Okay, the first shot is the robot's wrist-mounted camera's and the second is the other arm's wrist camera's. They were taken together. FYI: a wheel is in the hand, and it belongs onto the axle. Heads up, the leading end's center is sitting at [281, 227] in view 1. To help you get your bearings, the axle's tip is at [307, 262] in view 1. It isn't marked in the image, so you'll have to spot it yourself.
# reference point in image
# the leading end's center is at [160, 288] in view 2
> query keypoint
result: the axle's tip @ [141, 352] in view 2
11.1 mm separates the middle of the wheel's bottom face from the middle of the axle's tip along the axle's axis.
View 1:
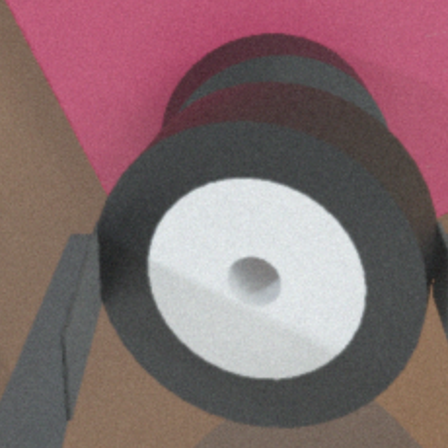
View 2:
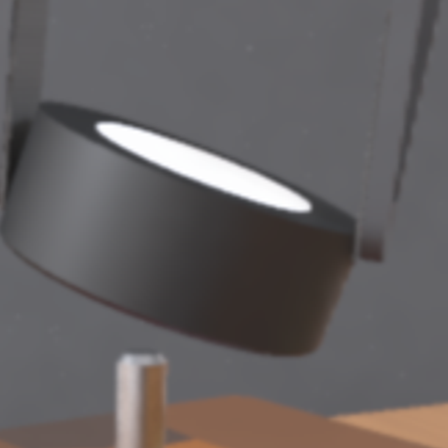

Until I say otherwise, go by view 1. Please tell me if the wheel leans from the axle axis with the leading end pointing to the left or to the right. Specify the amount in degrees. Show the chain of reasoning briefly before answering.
Leading end at [281, 227]
10 mm back along its center line: [266, 257]
If it were straight, that would be at [290, 256]
The difference has a component of 22.6 px to the left
At about 7.16 px/mm, that's 22.6 / 7.16 = 3.2 mm
Its tail end leans asin(3.2 / 10) = 19° that way, so its leading end points to the right
Final answer: Right, 19 degrees
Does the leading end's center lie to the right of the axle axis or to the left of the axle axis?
Left
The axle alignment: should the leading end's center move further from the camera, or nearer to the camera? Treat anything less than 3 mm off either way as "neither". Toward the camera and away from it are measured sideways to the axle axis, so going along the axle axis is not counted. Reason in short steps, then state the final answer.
View 1: leading end at [281, 227], axle at [307, 262]
View 2: leading end at [160, 288], axle at [141, 352]
Let g be the gap along the axis, d the offset away from view 1's camera, and s the offset to the right in view 1
s ≈ -2.3 mm
In view 1 it looks -6.0 mm out along the axis: 0.46 g + 0.89 d + 0.01 s = -6.0
In view 2 it looks 8.6 mm out along the axis: 0.98 g + 0.18 d = 8.6
Solving: g = 11.1 mm, d = -12.4 mm
Final answer: Further
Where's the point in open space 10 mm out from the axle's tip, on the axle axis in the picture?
[317, 291]
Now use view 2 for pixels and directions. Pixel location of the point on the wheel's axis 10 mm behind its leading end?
[186, 219]
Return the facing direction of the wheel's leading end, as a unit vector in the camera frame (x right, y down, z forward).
[-0.36, 0.89, 0.28]
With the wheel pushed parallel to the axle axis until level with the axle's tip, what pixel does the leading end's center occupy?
[159, 370]
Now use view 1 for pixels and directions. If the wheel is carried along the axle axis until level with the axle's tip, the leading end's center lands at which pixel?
[273, 197]
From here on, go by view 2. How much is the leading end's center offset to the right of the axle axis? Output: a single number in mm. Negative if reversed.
2.5
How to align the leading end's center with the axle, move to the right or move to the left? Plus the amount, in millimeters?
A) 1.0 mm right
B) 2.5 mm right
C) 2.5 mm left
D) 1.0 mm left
C
